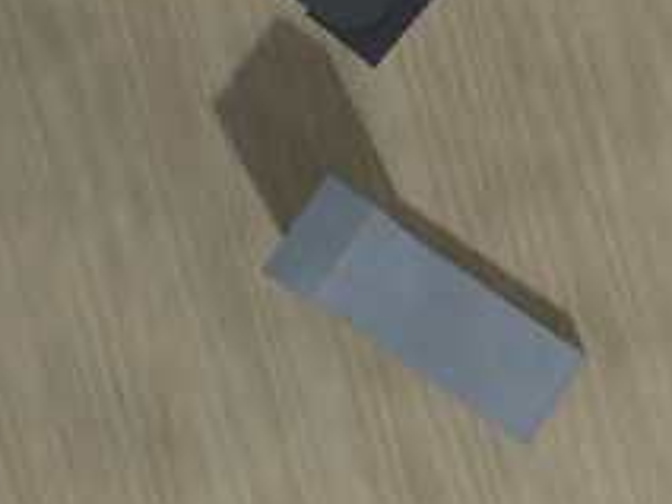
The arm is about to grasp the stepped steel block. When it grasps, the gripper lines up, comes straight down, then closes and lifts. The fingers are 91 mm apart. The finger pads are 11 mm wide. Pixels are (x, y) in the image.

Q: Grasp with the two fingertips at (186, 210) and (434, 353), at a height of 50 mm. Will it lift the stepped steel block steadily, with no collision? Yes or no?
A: Yes
